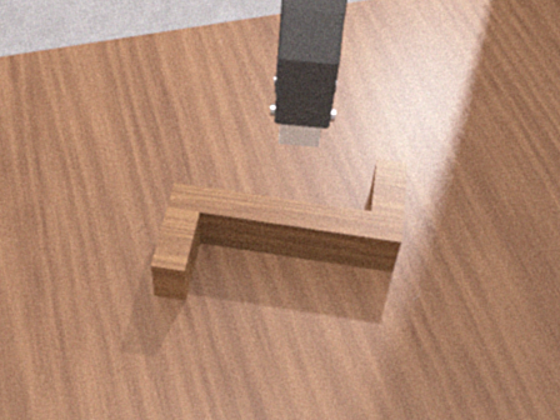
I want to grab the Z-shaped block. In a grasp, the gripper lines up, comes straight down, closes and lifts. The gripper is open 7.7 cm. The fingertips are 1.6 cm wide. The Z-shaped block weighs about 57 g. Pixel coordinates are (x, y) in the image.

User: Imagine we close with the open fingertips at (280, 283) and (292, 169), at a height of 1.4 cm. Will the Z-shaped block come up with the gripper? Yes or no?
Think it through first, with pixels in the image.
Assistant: Way in: clear.
The fingers overlap it by 1.4 cm from their tips.
Width at the pads: 1.7 cm
Once gripped, the pads press on it head-on.
Weight: about 57 g
Center of mass: (284, 227), 0.1 cm horizontally from the middle of where it's gripped
The pads can hold that.
Answer: Yes
